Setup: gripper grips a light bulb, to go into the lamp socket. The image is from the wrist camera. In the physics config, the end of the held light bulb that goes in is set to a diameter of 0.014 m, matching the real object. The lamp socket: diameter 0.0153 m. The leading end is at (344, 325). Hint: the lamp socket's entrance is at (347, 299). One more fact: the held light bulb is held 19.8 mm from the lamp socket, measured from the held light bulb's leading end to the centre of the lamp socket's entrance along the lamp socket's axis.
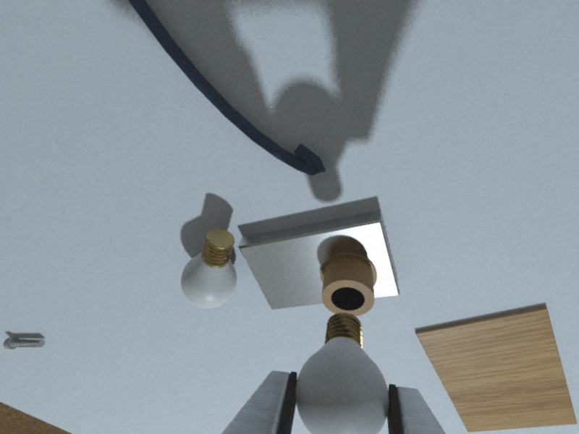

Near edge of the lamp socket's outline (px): (348, 287)
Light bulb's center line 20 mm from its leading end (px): (342, 365)
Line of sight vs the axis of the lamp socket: 47°
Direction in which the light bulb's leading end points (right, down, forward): [0.18, -0.41, 0.89]
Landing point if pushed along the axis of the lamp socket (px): (345, 289)
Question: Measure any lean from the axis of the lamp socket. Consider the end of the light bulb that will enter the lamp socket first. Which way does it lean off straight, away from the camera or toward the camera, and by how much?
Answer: Away from the camera, 9°
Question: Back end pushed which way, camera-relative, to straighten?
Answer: Away from the camera.
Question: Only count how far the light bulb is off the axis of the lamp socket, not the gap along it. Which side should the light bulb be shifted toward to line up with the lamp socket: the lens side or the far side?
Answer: the far side
